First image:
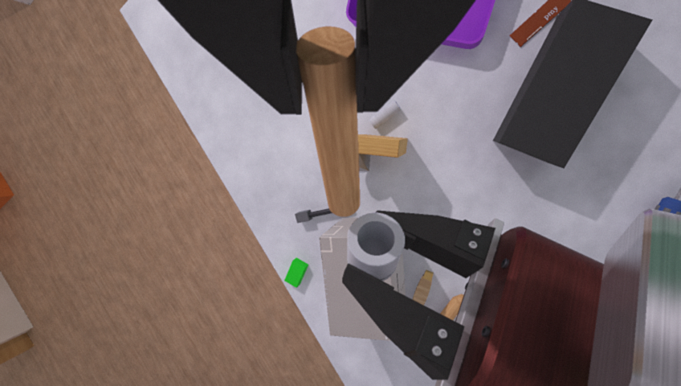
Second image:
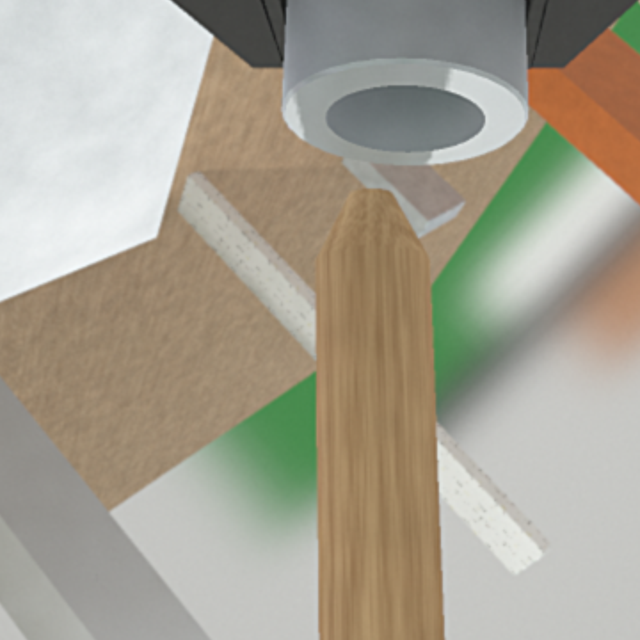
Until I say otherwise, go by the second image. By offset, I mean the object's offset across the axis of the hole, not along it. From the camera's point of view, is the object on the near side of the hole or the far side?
The far side.
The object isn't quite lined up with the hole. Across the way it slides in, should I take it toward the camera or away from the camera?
toward
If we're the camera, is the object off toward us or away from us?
away from us
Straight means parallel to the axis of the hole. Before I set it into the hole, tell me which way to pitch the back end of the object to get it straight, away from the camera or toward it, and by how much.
Toward the camera by 2°
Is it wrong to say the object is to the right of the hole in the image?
Yes
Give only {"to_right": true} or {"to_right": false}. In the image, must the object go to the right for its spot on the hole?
{"to_right": true}
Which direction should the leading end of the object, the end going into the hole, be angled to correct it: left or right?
right
